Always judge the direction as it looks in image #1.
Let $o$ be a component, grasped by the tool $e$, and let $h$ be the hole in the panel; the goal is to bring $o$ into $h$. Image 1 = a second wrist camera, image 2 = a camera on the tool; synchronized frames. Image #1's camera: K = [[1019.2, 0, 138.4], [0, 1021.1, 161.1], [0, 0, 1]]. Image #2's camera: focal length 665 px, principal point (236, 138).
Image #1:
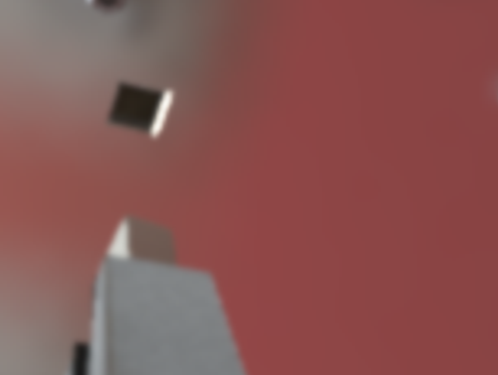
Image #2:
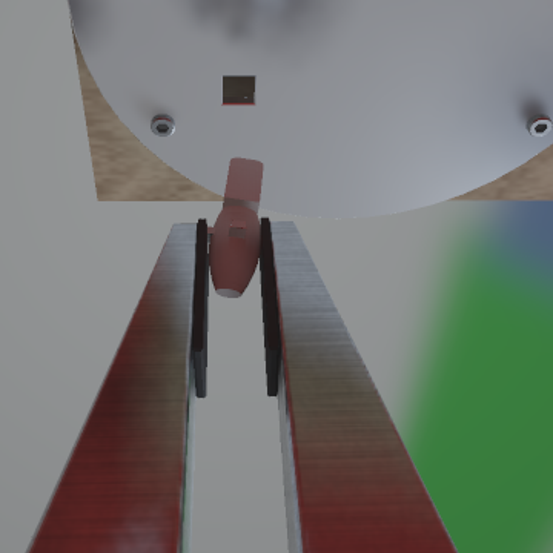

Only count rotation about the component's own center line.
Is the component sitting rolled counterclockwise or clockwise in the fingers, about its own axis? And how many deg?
7° clockwise
